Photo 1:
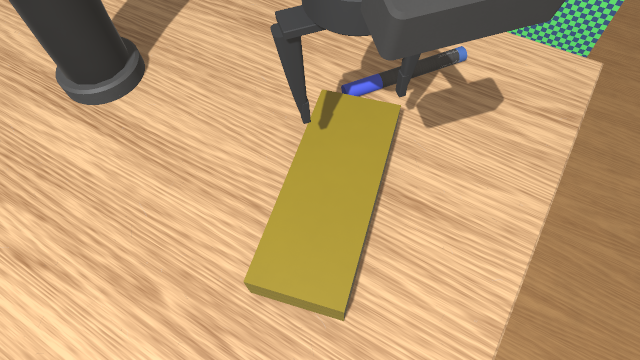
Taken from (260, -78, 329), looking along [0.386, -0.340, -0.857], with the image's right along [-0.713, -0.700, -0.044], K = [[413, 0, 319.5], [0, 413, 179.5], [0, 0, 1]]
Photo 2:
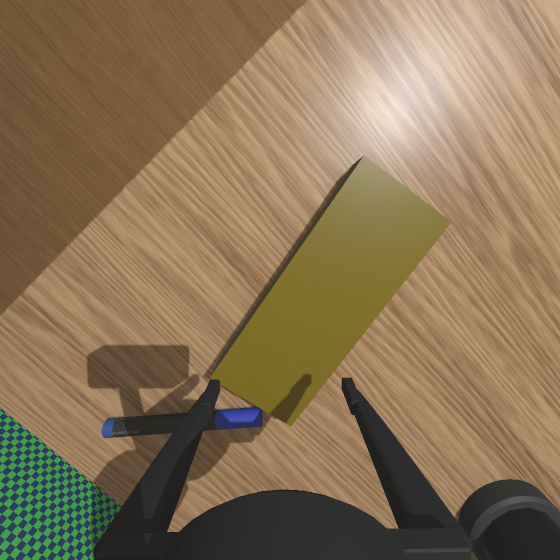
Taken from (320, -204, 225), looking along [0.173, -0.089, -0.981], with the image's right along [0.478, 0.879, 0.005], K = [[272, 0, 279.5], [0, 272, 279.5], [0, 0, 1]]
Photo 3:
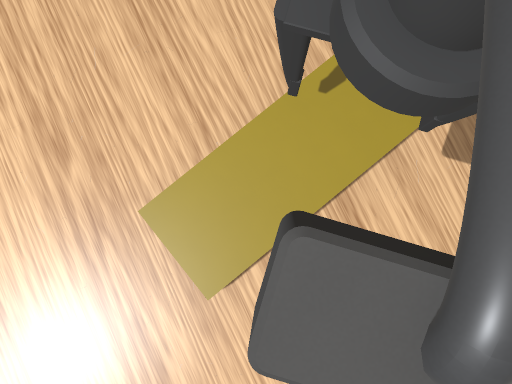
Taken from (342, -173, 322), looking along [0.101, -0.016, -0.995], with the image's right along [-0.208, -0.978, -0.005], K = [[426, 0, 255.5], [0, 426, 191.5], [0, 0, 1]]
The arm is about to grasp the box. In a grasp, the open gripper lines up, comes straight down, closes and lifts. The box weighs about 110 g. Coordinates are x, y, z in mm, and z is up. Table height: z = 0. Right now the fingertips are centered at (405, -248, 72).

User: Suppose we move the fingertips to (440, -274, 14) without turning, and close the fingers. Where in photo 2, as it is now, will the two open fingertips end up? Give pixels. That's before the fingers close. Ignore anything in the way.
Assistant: (230, 391) and (317, 390)

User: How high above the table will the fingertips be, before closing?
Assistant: 14 mm

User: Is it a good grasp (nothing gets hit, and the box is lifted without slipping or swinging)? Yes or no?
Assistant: No

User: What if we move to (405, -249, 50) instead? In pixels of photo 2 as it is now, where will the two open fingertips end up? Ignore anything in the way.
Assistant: (226, 367) and (333, 365)

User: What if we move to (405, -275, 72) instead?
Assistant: (184, 403) and (304, 401)

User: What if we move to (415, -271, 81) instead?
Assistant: (192, 423) and (317, 421)

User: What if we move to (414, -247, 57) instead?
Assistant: (233, 382) and (344, 380)

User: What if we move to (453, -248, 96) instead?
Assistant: (254, 477) and (388, 475)

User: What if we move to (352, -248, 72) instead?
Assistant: (173, 313) and (302, 311)
